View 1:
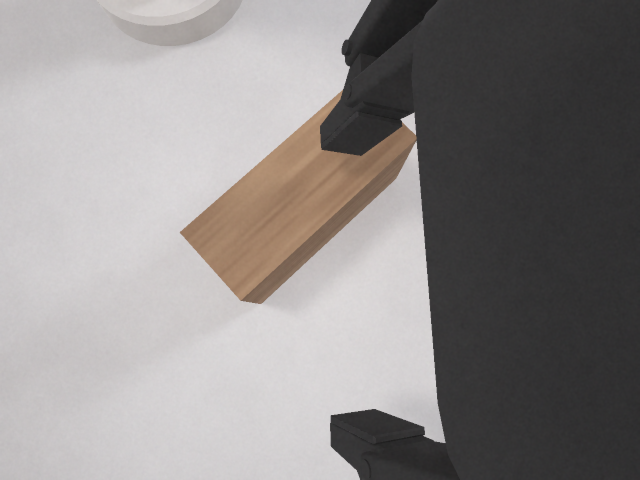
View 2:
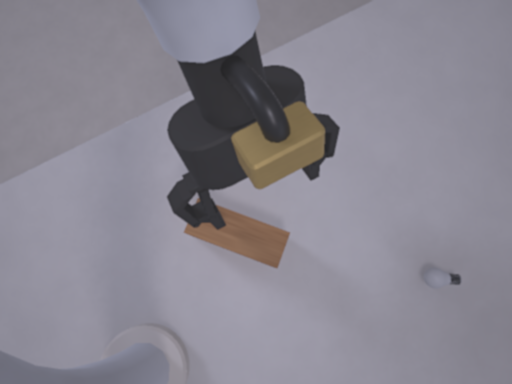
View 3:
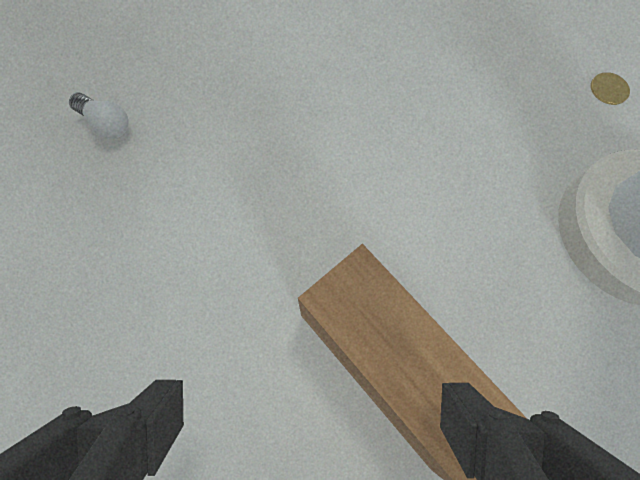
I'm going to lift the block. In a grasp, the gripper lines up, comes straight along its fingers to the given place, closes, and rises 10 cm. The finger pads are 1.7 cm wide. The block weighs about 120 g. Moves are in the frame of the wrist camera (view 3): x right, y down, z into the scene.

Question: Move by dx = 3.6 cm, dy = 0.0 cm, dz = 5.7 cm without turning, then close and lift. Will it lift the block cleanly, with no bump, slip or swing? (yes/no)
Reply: no

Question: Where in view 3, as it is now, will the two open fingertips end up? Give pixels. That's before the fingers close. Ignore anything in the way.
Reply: [295, 355] and [479, 357]
